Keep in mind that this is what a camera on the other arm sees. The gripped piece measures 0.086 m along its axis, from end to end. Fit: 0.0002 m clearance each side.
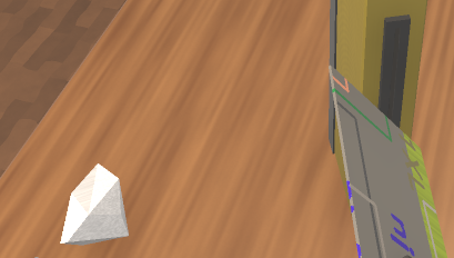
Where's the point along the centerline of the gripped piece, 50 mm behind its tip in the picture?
(405, 244)
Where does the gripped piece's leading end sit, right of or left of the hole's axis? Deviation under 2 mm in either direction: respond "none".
Left
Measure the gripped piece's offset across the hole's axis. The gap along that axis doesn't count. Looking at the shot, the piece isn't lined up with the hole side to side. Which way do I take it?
Right
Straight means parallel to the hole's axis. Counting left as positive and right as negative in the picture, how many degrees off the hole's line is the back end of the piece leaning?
5°
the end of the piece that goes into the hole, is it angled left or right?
right
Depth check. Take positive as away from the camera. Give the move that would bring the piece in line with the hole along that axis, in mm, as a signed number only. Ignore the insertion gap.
+4
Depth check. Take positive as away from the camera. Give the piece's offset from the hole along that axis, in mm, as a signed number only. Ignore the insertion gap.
-4
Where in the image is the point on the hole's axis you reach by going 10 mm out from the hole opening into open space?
(400, 111)
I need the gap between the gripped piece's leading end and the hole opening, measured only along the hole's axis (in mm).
9 mm
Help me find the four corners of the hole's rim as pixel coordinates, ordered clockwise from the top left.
(395, 31), (399, 30), (389, 140), (386, 141)
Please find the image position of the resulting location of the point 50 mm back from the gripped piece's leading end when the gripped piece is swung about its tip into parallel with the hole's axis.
(421, 240)
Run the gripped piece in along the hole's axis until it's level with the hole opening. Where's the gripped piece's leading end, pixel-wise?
(370, 89)
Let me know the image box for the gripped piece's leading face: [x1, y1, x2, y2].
[330, 66, 418, 146]
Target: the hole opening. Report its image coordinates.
(392, 89)
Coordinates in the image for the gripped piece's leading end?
(377, 109)
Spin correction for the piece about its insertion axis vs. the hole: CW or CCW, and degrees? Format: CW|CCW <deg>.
CW 36
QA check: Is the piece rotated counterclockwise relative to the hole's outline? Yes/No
Yes
